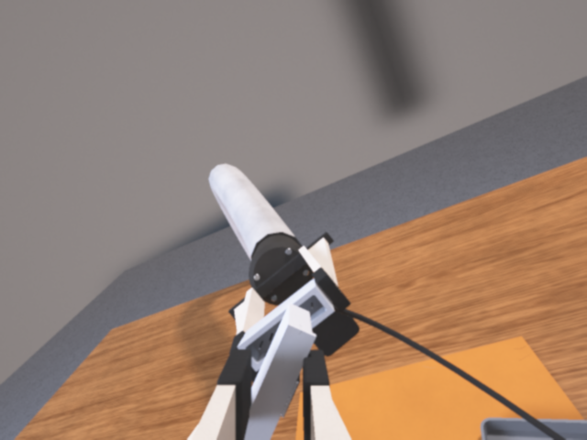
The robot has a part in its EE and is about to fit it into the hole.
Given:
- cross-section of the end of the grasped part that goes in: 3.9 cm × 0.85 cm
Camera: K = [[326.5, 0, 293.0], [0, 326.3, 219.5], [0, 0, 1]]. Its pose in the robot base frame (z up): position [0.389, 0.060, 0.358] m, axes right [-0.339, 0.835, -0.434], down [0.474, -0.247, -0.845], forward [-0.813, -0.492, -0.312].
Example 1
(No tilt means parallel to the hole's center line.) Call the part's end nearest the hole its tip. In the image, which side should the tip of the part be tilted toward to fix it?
Right
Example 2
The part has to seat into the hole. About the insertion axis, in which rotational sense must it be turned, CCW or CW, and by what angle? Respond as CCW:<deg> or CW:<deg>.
CW:28
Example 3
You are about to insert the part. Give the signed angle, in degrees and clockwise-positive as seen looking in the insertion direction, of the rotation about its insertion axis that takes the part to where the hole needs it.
+28°
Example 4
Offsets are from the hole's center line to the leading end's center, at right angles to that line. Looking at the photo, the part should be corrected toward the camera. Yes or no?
Yes
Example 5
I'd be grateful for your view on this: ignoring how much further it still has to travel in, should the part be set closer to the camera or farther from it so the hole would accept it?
closer
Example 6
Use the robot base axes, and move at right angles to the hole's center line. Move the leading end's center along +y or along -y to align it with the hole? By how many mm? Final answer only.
1.1 mm +y
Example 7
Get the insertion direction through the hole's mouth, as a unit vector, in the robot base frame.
[-0.83, -0.45, -0.34]
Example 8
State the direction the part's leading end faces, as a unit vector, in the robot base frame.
[-0.83, -0.48, -0.30]
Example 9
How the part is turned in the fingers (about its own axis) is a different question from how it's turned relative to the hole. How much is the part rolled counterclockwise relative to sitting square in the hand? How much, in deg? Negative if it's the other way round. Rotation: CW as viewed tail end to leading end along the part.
-24
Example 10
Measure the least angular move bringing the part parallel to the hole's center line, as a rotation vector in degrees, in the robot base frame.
[2, -2, -2]
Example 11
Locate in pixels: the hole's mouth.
(285, 329)
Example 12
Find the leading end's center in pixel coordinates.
(278, 354)
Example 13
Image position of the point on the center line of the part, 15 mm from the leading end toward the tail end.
(276, 374)
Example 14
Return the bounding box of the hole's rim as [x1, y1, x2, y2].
[244, 293, 326, 364]
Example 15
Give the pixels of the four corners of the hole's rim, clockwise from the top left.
(244, 348), (314, 293), (326, 310), (256, 364)
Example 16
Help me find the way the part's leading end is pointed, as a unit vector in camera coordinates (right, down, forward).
[0.01, -0.02, 1.00]
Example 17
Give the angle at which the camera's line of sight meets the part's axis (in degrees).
24
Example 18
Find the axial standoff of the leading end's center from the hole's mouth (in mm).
22.4
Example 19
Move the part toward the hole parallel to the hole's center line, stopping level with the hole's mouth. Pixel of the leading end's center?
(283, 334)
